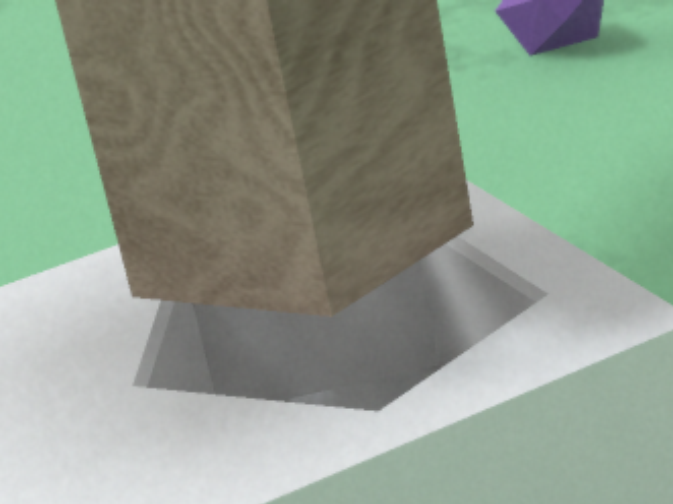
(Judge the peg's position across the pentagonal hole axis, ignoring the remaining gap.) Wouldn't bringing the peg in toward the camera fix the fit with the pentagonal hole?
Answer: Yes
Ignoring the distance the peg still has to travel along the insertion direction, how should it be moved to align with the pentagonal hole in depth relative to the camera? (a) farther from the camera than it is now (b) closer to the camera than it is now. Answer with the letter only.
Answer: b
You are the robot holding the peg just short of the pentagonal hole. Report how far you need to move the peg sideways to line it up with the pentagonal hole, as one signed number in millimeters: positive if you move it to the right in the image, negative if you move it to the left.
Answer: +2 mm
